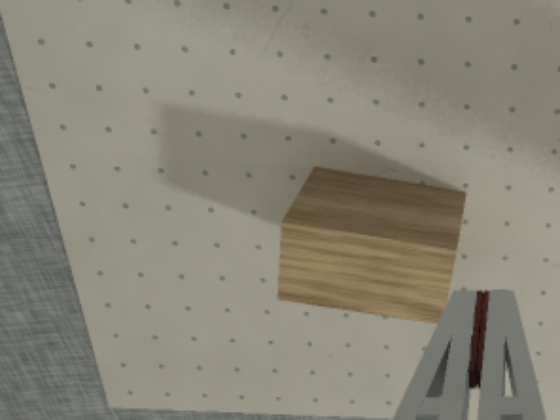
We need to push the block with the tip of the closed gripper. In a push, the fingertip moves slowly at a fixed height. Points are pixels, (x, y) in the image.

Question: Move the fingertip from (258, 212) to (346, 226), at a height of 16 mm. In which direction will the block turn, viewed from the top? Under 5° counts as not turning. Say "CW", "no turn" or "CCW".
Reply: no turn
